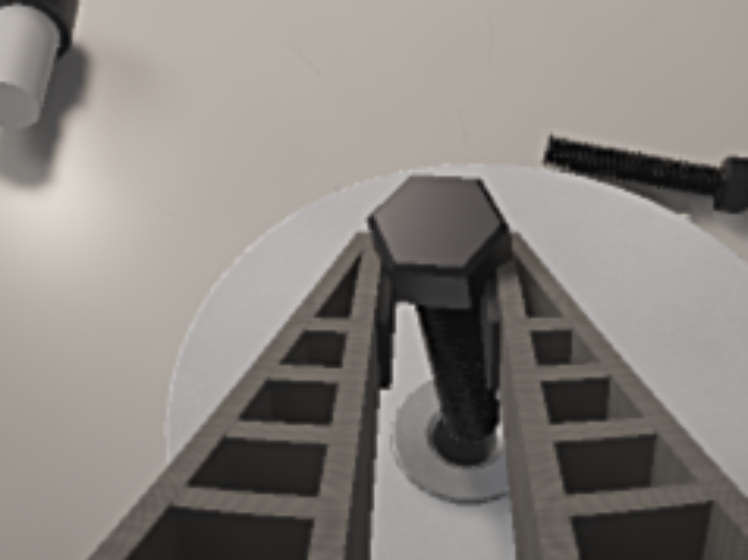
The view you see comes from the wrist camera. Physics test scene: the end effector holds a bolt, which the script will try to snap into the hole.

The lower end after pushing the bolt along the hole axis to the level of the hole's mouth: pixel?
(465, 433)
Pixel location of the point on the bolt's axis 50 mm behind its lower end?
(444, 266)
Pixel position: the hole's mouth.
(466, 435)
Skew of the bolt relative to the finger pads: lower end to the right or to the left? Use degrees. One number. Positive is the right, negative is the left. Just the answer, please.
5
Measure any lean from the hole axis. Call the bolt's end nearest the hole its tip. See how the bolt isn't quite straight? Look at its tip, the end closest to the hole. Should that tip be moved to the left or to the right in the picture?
Left
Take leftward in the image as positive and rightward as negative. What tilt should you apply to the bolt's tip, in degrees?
12°
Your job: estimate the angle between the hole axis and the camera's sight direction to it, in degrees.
24 degrees
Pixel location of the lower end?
(472, 418)
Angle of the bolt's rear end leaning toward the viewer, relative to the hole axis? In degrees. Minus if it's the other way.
4
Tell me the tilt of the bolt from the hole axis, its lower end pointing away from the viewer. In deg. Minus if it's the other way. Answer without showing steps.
4
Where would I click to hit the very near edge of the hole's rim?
(455, 462)
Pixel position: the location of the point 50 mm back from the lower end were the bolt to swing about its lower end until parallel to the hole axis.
(529, 267)
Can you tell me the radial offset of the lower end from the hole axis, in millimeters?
0 mm
